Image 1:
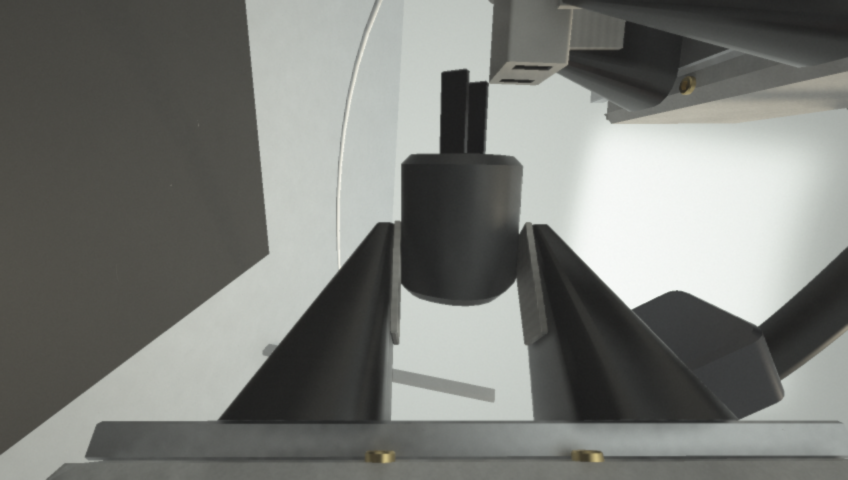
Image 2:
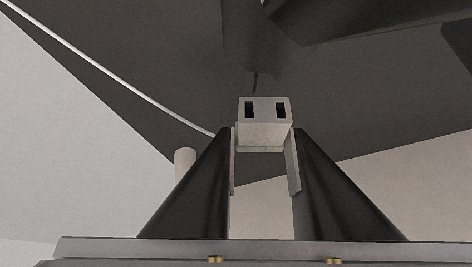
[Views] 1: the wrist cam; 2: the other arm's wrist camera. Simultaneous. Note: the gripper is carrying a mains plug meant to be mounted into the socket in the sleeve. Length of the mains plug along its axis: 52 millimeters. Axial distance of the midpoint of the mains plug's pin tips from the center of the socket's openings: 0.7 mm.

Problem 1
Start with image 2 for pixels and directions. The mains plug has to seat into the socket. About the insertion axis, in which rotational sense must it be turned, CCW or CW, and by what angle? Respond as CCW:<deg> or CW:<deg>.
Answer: CW:30

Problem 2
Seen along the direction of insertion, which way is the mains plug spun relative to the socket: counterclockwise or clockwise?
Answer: It's spun counterclockwise.

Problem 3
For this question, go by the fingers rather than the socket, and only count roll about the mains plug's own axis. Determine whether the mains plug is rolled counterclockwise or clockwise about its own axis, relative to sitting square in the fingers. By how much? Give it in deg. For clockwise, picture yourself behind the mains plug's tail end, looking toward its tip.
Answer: Counterclockwise, 30°

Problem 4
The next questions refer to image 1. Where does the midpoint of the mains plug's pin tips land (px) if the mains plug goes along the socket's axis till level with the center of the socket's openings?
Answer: (466, 73)

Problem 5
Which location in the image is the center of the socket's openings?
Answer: (524, 74)

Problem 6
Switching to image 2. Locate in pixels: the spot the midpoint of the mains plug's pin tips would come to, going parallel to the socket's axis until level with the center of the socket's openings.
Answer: (262, 84)

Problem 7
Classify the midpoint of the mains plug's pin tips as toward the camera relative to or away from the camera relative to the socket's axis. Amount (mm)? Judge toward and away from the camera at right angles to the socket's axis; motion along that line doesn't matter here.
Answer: Away, 13.3 mm

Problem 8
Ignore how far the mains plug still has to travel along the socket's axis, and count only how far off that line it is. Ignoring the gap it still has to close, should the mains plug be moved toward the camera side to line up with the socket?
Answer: Yes

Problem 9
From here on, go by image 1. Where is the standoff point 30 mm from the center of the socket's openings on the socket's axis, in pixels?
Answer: (514, 201)

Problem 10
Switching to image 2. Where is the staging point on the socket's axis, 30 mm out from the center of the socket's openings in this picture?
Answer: (279, 44)

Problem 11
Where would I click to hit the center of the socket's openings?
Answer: (264, 109)

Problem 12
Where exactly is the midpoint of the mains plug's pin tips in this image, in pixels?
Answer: (262, 83)

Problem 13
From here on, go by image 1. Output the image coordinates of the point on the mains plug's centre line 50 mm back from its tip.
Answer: (459, 278)

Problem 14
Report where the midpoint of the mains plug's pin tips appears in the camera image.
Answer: (466, 76)
